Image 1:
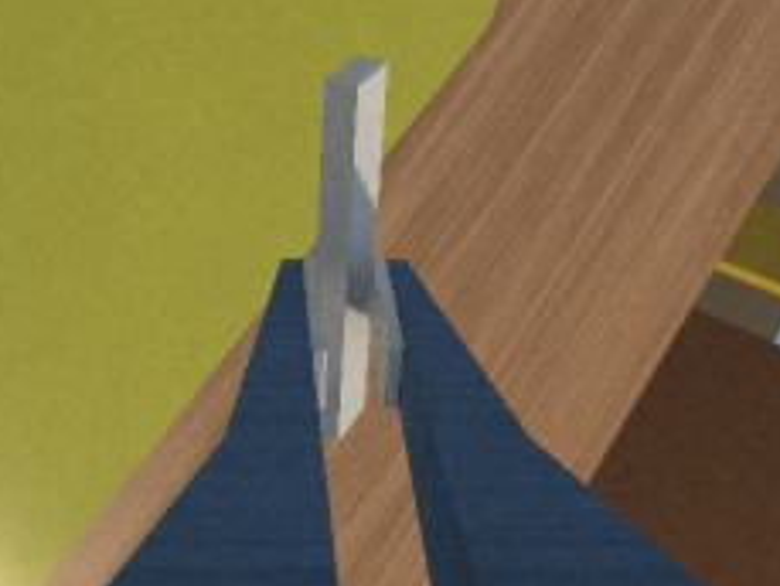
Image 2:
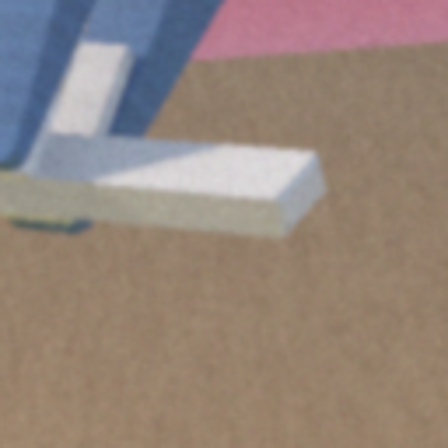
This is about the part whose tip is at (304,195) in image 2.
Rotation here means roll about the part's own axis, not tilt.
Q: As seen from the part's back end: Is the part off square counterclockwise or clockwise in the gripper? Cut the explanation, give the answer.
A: counterclockwise
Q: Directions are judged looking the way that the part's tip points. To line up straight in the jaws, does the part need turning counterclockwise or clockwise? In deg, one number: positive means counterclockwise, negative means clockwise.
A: -31
